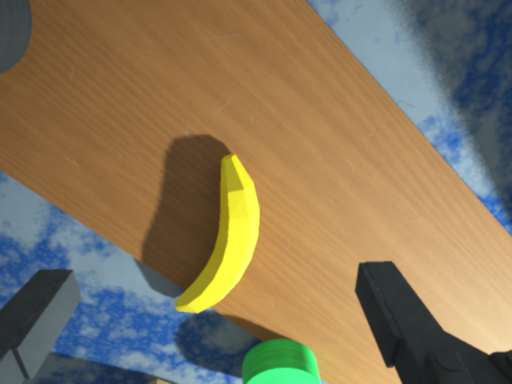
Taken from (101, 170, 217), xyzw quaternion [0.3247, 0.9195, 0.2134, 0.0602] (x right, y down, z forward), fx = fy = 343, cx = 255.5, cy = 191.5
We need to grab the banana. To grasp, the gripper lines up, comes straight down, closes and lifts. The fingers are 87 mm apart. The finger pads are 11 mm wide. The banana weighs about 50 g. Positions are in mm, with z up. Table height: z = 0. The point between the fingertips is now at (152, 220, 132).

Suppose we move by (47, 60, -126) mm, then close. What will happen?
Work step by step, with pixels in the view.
Open fingertips: (177, 250) and (295, 247)
Their height above the table: 6 mm
Way in: clear.
The fingers overlap it by 18 mm from their tips.
Width at the pads: 31 mm
Once gripped, the pads press on it about 5° from head-on.
Weight: about 50 g
Center of mass: (224, 251), 6 mm horizontally from the middle of where it's gripped
The pads can hold that.
Answer: It's held firmly, and lifts cleanly.
